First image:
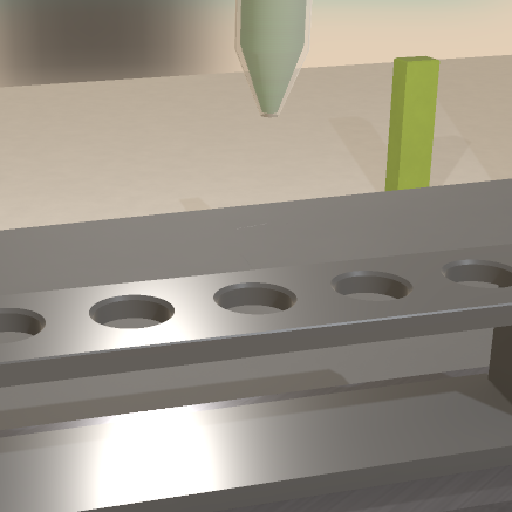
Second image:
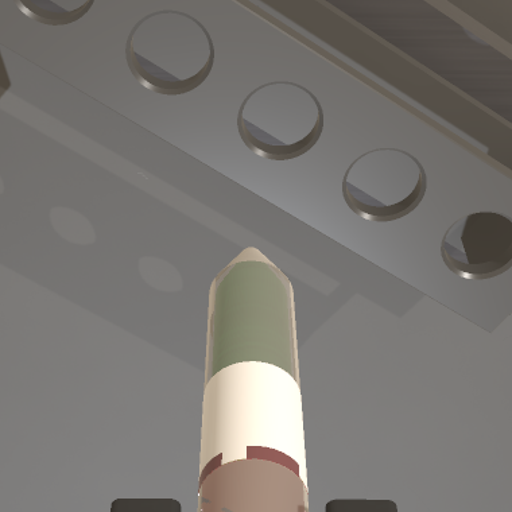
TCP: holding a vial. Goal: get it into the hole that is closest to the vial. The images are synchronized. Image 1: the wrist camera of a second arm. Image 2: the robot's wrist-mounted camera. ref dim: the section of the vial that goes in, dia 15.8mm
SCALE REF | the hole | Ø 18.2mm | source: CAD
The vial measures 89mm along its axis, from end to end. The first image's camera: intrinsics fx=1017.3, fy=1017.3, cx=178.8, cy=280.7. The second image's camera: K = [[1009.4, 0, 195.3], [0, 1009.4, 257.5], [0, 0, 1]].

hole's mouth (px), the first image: (255, 297)
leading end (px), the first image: (269, 115)
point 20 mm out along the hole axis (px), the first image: (256, 219)
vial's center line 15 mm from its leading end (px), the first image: (272, 44)
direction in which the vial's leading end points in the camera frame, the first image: [0.00, 0.93, 0.36]
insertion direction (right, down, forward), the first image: [0.01, 0.93, 0.37]
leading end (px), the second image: (250, 255)
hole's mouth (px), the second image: (280, 121)
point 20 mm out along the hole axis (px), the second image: (281, 160)
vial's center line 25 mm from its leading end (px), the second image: (251, 330)
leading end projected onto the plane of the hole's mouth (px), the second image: (253, 151)
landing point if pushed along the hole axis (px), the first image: (264, 313)
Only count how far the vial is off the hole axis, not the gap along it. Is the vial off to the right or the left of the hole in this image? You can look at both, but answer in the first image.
The right
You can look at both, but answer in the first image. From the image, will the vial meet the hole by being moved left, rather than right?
Yes
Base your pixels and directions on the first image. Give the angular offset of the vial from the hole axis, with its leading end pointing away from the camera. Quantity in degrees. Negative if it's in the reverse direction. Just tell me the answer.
-1
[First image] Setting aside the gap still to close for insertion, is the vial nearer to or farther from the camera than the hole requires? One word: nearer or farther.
nearer
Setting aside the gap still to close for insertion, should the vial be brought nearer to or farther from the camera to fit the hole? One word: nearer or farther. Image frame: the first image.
farther
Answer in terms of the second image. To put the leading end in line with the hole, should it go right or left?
right
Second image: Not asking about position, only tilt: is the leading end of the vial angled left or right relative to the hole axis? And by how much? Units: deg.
1° left
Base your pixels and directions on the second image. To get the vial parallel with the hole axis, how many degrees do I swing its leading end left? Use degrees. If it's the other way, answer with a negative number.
-1
